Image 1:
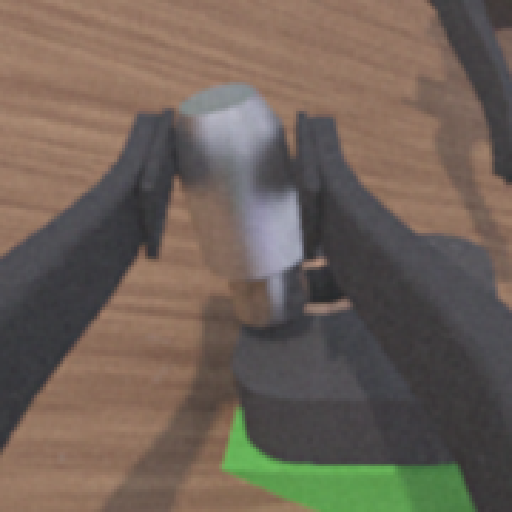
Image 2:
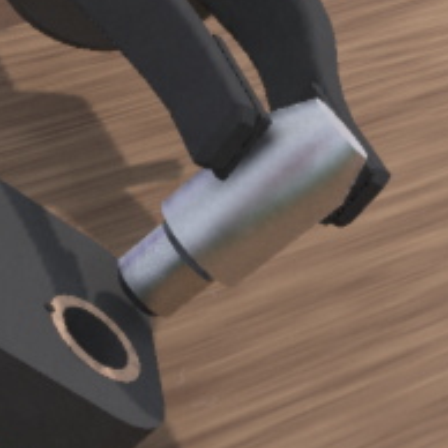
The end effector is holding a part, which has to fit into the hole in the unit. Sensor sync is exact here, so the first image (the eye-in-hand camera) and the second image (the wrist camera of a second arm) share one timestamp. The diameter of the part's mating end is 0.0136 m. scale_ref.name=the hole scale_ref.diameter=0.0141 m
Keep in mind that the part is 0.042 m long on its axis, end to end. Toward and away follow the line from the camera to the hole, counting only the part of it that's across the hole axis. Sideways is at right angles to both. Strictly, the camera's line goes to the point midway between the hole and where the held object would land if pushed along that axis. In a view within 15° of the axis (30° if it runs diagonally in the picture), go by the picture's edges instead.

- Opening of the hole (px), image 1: [323, 284]
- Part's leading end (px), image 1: [275, 312]
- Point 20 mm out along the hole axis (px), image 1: [316, 195]
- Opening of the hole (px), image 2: [95, 337]
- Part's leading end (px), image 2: [136, 294]
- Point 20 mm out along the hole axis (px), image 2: [179, 254]
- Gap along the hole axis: 3.8 mm
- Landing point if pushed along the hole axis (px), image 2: [121, 309]
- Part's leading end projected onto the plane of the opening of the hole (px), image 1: [277, 328]

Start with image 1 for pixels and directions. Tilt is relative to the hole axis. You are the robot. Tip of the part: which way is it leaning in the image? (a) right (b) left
a

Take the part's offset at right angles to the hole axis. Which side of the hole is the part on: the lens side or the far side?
the lens side

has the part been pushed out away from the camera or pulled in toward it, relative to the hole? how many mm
pulled in toward the camera, 13.1 mm

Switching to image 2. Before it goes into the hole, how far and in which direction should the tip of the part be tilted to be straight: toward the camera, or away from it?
4° away from the camera

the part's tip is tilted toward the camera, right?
yes
